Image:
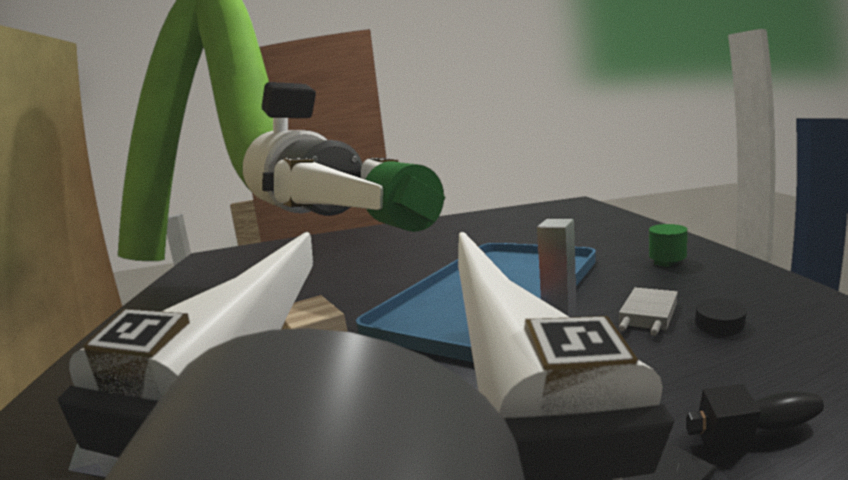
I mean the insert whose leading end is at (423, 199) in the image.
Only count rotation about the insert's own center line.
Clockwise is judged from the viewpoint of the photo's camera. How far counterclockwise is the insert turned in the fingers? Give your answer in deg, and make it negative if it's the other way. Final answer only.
-26
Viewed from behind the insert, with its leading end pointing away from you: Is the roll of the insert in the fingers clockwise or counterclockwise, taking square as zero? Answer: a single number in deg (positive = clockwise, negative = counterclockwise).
-26
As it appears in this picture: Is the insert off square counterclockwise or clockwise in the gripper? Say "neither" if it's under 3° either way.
Clockwise
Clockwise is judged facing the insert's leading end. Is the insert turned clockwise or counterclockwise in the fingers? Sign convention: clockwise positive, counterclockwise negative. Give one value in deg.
26
